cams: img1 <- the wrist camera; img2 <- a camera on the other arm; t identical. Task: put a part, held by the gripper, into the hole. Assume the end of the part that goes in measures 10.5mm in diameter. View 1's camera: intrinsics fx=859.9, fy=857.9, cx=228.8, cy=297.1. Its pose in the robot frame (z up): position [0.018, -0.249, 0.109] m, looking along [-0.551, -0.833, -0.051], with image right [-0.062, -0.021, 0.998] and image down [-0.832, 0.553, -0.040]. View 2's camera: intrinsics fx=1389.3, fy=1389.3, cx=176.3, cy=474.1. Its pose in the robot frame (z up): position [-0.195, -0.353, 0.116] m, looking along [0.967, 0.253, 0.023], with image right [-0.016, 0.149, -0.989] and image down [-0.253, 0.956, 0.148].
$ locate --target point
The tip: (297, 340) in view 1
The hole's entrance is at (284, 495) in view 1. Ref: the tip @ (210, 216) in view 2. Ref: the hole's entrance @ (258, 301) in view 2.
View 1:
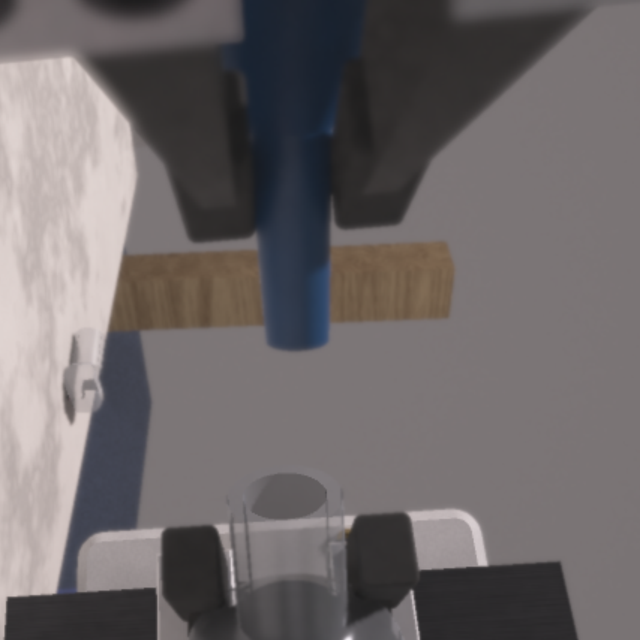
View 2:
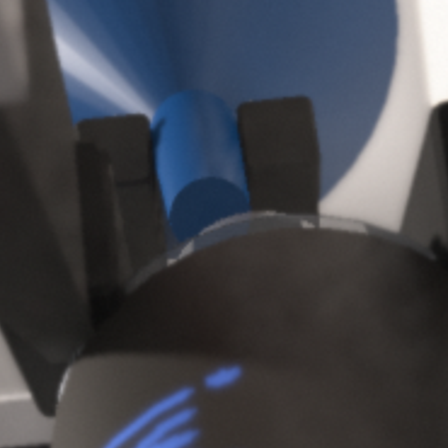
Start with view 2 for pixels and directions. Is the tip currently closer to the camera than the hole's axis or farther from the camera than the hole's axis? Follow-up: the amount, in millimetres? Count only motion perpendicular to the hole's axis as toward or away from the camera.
closer, 0.7 mm
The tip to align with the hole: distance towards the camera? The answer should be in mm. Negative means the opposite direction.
-0.7
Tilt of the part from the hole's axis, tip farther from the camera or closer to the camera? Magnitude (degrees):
farther, 2.9°
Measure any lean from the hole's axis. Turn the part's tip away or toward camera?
toward
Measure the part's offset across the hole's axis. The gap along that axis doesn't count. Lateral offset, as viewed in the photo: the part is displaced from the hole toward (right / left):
Left
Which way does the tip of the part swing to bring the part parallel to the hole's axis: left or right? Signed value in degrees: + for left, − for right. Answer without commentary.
+0.7
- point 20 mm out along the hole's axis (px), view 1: (276, 366)
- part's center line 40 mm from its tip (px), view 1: (285, 26)
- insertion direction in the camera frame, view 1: [0.08, 0.94, 0.33]
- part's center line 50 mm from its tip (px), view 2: (182, 81)
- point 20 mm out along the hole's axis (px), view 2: (242, 228)
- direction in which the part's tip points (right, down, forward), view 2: [0.05, 0.52, -0.85]
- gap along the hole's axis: 23.5 mm
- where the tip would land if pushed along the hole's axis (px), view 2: (224, 301)
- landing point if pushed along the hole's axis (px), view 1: (305, 492)
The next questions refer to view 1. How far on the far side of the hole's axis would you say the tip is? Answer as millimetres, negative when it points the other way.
+0.5
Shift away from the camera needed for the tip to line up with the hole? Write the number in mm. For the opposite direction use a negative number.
-0.5
